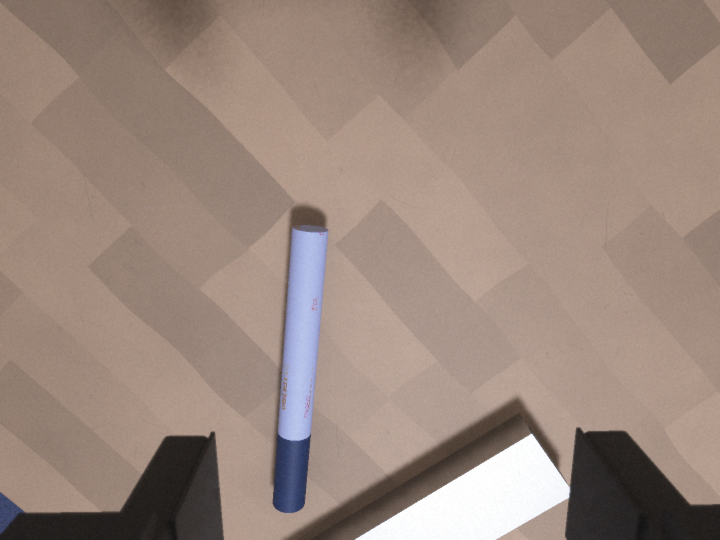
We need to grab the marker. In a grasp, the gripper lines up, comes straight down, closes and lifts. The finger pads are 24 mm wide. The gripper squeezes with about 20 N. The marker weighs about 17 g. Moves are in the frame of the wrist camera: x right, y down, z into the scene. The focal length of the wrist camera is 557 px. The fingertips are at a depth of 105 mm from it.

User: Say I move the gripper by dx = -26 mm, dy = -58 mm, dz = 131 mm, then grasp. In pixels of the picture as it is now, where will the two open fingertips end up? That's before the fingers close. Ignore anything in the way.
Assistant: (237, 229) and (393, 227)

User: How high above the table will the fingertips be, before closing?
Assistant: 16 mm

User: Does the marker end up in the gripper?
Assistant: No.
